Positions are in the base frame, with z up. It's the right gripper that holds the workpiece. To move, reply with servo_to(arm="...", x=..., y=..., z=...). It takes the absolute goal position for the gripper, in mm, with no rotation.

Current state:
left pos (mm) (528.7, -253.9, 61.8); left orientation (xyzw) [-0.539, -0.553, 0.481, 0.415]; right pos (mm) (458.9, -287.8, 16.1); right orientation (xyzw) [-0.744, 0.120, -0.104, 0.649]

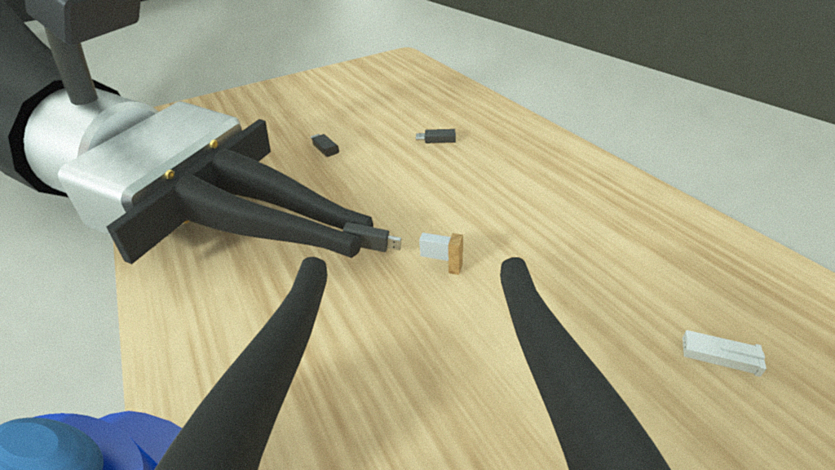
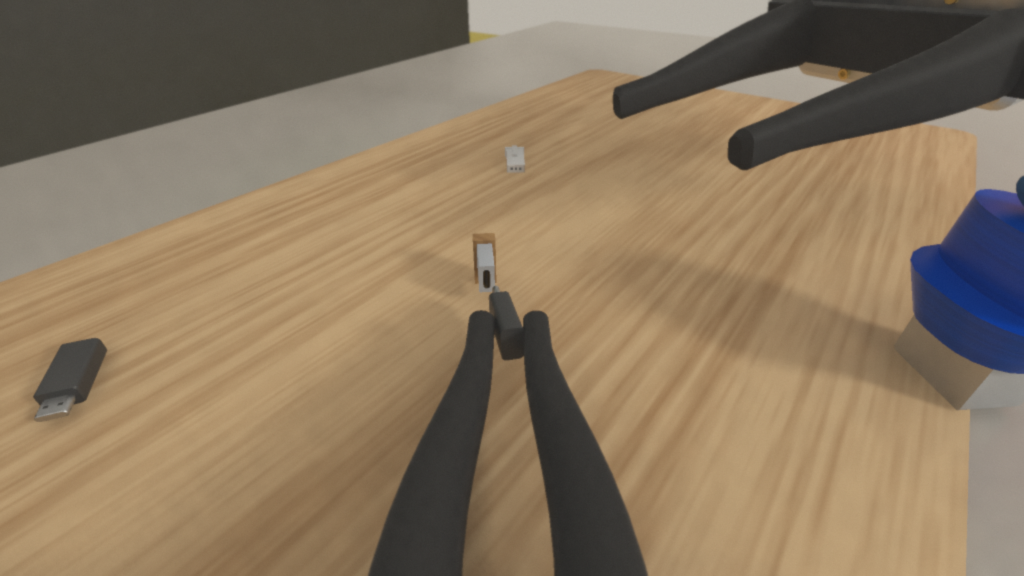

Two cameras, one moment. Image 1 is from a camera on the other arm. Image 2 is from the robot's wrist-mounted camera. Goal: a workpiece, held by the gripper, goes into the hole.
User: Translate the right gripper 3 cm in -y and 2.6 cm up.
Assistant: servo_to(arm="right", x=458.9, y=-317.8, z=42.1)
